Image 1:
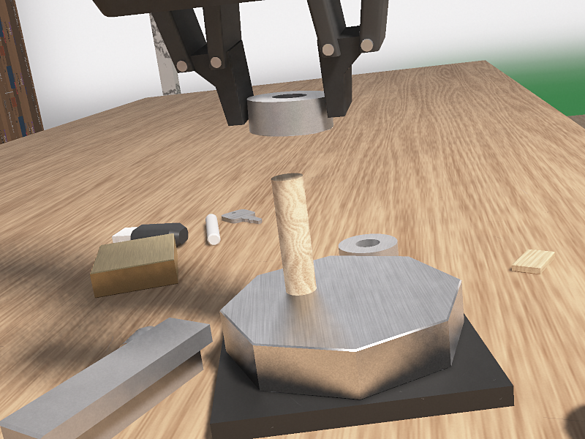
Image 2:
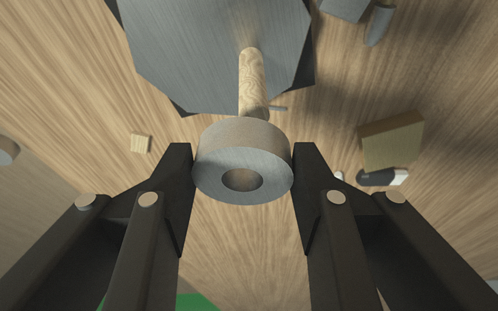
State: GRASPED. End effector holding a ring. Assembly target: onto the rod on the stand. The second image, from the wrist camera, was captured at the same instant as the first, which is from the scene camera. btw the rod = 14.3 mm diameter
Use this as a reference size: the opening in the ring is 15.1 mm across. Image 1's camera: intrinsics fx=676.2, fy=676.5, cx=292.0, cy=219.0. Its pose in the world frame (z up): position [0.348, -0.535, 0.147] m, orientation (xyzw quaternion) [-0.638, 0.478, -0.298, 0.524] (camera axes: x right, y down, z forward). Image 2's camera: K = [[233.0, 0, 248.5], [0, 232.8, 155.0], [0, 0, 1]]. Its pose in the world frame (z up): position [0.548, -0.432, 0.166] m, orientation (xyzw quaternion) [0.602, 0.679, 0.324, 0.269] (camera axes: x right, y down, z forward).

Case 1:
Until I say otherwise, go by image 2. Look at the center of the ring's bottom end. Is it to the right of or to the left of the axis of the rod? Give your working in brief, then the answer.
Leading end at (244,151), rod at (254,116)
Gap along the axis ≈ 21.1 mm
Pushed straight on, it lands at (243,116)
Its miss has a component of 10.5 px to the left
Scale that way ≈ 2.19 px/mm
Offset = 10.5 / 2.19 = 4.8 mm
Final answer: Left
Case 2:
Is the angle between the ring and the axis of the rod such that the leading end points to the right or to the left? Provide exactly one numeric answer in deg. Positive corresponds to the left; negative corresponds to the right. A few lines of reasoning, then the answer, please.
Leading end at (244,151)
10 mm back along its center line: (242,171)
If it were straight, that would be at (244,171)
The difference has a component of 1.7 px to the left
At about 2.71 px/mm, that's 1.7 / 2.71 = 0.6 mm
Its rear end leans asin(0.6 / 10) = 3° that way, so its leading end points to the right
Final answer: -3
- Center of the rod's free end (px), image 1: (286,176)
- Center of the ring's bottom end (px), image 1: (291,128)
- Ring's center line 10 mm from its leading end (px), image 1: (290,105)
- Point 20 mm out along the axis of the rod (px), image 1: (281,132)
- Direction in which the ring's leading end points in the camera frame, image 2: [0.04, -0.76, 0.65]
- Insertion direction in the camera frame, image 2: [-0.02, -0.76, 0.65]
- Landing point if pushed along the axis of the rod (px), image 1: (297,176)
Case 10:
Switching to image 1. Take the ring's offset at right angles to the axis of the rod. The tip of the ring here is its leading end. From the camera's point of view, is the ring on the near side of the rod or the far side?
The near side.
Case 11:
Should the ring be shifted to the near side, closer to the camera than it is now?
No
